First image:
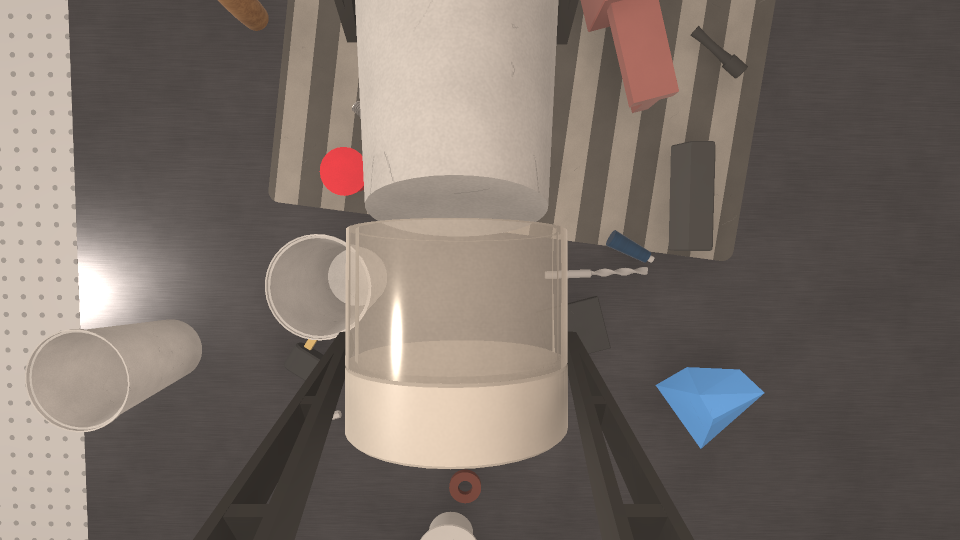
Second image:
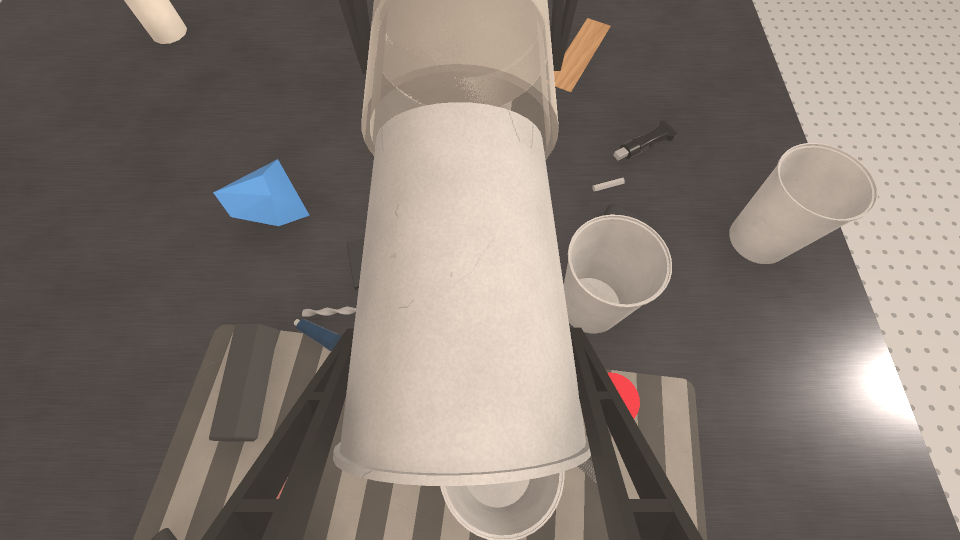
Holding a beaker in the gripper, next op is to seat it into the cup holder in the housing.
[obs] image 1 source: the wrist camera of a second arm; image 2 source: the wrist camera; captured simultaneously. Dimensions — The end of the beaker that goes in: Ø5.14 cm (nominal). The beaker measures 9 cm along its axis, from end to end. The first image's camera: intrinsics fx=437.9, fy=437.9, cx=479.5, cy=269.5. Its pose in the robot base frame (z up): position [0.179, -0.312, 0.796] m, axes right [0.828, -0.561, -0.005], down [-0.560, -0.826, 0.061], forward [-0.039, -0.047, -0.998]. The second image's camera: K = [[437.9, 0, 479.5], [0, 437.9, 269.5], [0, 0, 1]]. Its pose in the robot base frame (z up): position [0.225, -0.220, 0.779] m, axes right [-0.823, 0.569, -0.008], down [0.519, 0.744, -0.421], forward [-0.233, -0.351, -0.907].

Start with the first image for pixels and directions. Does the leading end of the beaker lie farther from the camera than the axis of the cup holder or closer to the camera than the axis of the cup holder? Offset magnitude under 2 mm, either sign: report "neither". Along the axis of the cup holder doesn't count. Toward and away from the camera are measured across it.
Closer
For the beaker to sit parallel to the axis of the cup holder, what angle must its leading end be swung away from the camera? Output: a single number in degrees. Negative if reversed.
10
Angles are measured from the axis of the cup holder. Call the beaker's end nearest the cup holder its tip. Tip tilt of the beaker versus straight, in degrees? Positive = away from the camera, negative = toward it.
-10°
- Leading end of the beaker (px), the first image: (457, 211)
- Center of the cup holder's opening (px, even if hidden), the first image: (457, 232)
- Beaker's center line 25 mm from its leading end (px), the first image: (457, 131)
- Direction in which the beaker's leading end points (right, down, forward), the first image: [0.01, 0.98, -0.20]
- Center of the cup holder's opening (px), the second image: (460, 140)
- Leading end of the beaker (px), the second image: (460, 147)
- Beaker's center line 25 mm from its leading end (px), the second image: (461, 223)
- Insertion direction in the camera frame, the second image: [-0.01, -0.94, 0.35]
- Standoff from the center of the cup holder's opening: 6 mm
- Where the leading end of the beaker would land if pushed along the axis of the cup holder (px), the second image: (460, 132)
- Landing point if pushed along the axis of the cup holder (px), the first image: (457, 231)
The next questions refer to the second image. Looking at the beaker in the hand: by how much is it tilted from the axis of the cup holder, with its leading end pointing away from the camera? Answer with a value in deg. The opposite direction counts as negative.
-10
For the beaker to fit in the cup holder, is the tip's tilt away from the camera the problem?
No
